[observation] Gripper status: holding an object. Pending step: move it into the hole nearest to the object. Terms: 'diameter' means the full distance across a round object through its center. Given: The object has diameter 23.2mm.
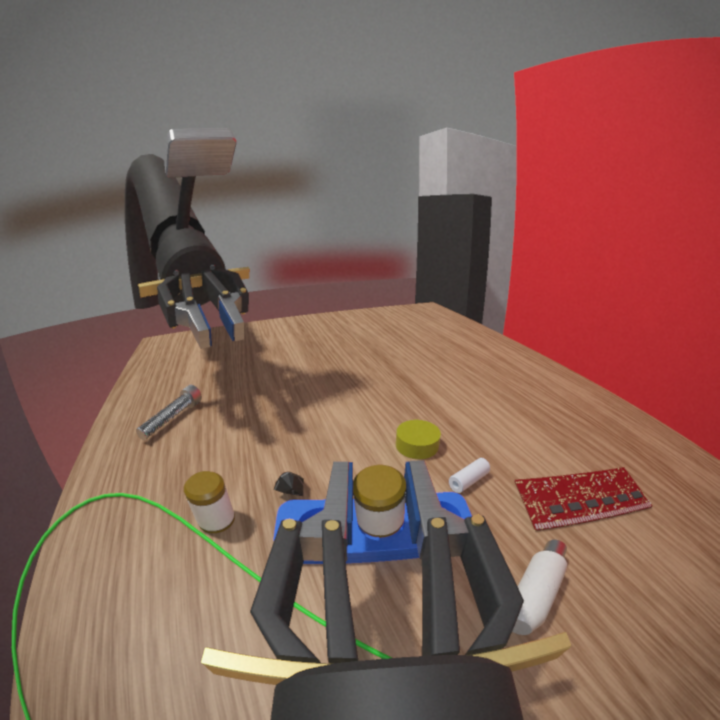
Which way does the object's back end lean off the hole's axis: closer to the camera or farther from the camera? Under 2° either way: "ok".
Closer
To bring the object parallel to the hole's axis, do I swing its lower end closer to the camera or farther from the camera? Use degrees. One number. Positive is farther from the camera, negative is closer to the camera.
-9
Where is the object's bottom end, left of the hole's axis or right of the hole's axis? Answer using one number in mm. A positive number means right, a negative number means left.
-0.3
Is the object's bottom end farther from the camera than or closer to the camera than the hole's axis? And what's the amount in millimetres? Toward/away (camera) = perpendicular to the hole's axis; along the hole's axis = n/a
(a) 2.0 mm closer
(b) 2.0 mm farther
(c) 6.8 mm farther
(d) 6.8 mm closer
d
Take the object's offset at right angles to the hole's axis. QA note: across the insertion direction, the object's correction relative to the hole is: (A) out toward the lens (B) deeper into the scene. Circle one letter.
B
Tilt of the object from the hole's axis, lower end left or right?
Right
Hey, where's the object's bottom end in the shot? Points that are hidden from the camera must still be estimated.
(380, 519)
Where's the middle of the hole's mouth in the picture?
(381, 522)
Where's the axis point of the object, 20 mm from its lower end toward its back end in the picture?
(379, 496)
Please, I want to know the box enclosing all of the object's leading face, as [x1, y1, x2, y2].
[361, 503, 400, 536]
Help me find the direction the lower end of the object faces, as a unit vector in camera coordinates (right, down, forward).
[0.07, 0.84, 0.54]
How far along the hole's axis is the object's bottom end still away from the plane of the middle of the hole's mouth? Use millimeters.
10.4 mm
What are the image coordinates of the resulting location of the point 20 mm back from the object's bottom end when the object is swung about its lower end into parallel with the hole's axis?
(382, 491)
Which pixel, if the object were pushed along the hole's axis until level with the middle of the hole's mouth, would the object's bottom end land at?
(379, 532)
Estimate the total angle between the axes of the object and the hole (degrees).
9
